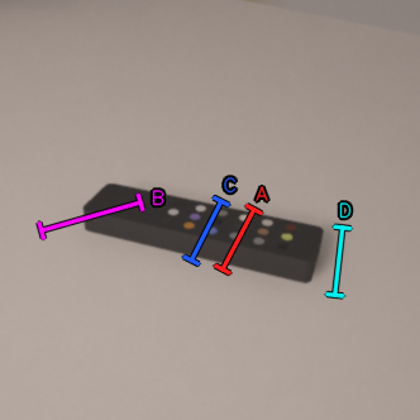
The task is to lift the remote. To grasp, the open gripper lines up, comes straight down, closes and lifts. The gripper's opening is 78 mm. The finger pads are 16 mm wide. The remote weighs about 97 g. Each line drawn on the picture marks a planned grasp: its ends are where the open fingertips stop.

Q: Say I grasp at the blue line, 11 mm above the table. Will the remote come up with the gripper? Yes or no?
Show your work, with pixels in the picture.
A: Open fingertips: [191, 260] and [221, 201]
Way in: clear.
The fingers overlap it by 6 mm from their tips.
Width at the pads: 43 mm
Once gripped, the pads press on it head-on.
Weight: about 97 g
Center of mass: [200, 228], 6 mm horizontally from the middle of where it's gripped
The pads can hold that.
Answer: Yes
